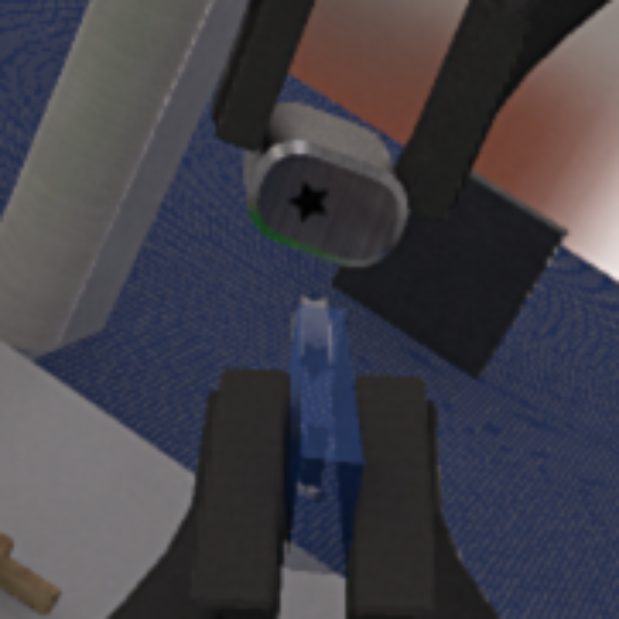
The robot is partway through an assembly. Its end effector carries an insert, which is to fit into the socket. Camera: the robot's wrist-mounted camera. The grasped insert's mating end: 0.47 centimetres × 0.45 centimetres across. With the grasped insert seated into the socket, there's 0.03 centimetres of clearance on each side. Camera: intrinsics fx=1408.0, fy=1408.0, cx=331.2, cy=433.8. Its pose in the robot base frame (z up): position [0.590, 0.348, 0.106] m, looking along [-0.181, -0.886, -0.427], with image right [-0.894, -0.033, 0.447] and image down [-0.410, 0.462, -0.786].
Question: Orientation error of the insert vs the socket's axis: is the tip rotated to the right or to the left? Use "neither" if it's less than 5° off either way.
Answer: neither
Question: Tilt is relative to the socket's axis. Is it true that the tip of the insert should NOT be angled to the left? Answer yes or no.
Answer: no
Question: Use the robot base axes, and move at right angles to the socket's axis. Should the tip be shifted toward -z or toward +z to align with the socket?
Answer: +z
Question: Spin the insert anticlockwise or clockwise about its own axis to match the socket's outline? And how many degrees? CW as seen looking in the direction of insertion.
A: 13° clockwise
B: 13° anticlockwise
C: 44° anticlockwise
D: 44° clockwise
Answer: A
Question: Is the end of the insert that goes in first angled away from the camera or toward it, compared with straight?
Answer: away
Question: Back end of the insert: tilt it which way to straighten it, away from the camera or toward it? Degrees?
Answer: Away from the camera, 3°
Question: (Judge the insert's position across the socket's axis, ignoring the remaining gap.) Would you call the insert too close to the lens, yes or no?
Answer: No
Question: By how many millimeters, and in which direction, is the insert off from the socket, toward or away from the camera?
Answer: 3 mm away from the camera
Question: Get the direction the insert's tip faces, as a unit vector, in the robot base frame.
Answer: [0.02, -0.99, -0.10]
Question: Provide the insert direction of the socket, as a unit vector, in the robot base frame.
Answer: [0.07, -0.99, -0.08]
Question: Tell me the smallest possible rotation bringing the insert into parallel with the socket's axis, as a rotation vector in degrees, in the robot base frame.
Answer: [-1, 0, 3]
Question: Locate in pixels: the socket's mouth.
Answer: (309, 202)
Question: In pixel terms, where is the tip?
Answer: (312, 310)
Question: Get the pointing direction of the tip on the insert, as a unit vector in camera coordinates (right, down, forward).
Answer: [-0.03, -0.39, 0.92]
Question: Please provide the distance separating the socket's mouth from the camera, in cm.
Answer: 21.0 cm
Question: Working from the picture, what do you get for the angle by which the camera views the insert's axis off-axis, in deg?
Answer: 18
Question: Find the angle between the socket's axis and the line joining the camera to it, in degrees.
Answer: 16
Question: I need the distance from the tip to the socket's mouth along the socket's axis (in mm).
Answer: 36
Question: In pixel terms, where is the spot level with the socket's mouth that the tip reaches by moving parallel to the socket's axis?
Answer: (298, 226)
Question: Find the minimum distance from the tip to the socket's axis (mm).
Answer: 4
